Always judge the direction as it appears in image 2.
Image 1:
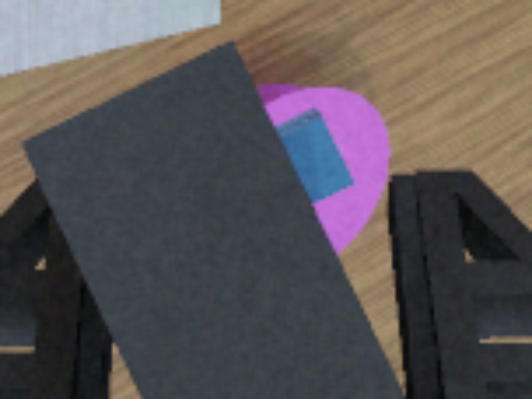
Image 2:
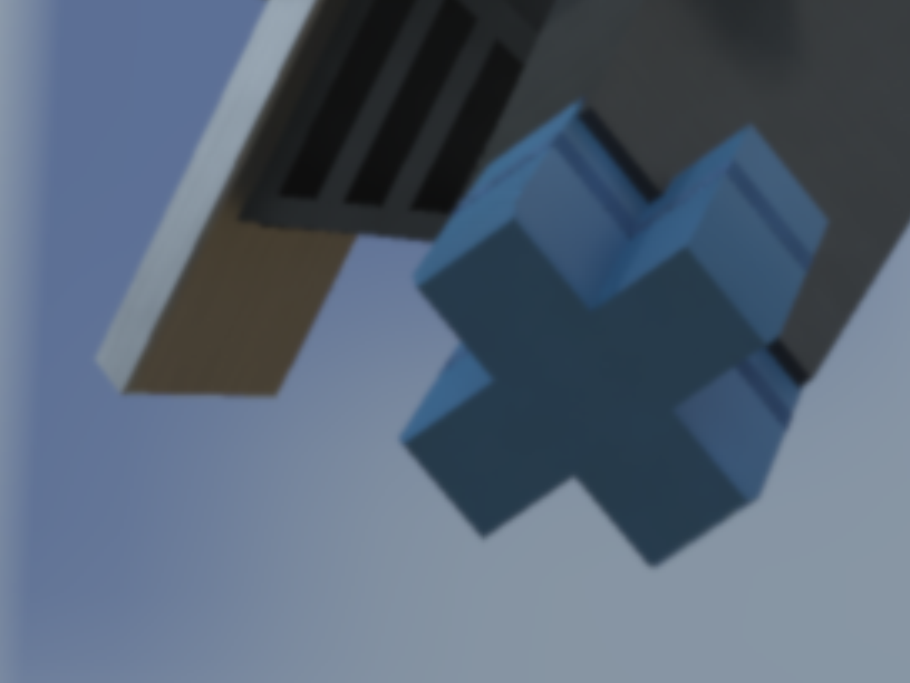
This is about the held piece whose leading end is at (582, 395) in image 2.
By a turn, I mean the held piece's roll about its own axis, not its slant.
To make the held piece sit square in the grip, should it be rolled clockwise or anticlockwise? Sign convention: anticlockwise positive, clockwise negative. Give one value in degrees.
+25
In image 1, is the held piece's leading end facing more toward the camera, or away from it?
Away
